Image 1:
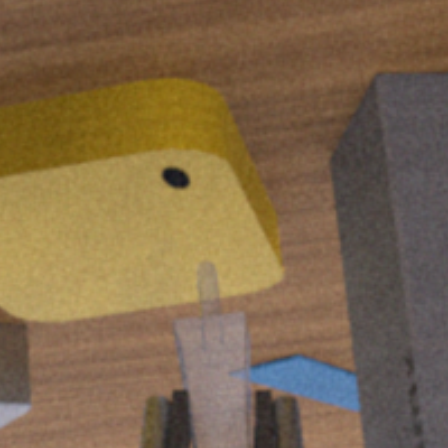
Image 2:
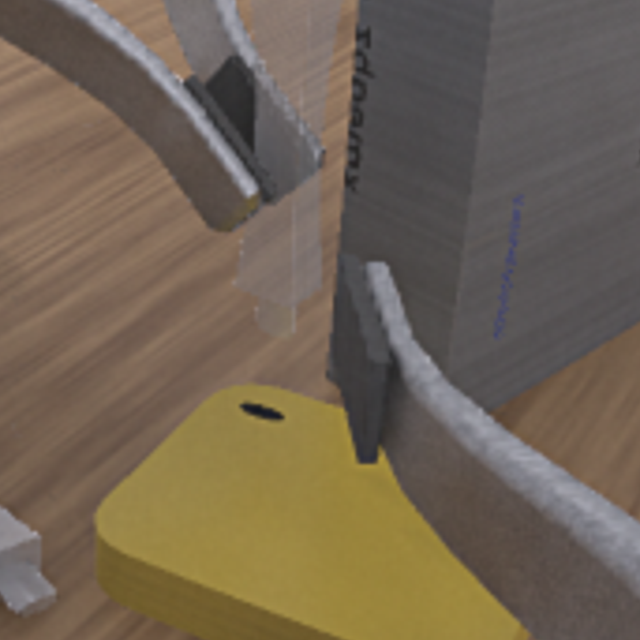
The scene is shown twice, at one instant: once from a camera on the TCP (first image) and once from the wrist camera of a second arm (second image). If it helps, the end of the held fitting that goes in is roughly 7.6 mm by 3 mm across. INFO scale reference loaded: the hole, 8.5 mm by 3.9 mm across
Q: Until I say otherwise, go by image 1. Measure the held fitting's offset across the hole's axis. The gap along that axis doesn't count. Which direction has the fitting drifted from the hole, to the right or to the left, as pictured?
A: It has drifted to the right.
